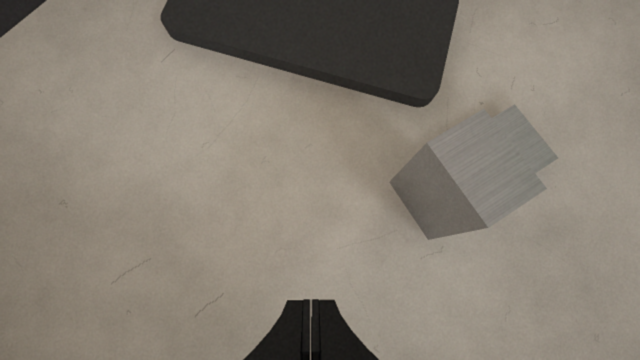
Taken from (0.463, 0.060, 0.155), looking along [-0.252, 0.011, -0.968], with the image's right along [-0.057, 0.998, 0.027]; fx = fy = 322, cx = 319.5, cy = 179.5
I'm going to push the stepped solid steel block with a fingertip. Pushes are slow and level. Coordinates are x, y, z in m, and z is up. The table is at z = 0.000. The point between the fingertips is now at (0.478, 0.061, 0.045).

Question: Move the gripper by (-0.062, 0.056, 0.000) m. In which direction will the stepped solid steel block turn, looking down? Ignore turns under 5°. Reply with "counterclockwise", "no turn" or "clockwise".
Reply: clockwise
